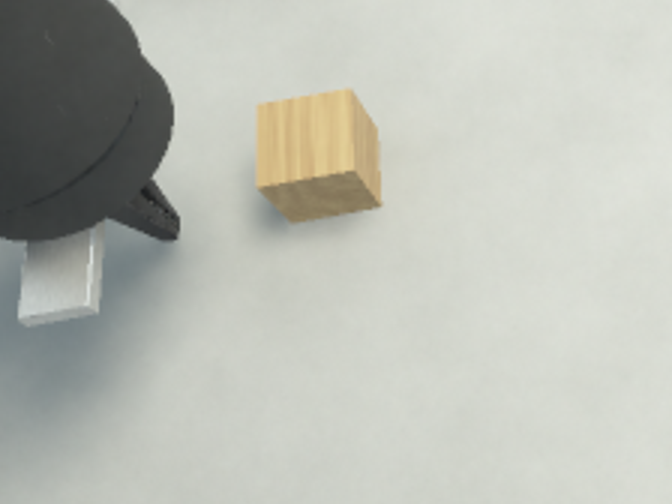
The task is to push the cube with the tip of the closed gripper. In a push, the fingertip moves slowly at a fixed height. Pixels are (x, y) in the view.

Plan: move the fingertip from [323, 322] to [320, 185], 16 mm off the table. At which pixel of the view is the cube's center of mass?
[320, 156]

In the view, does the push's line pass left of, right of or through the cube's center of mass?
Through it

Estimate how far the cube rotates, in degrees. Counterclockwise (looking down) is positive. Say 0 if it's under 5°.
0
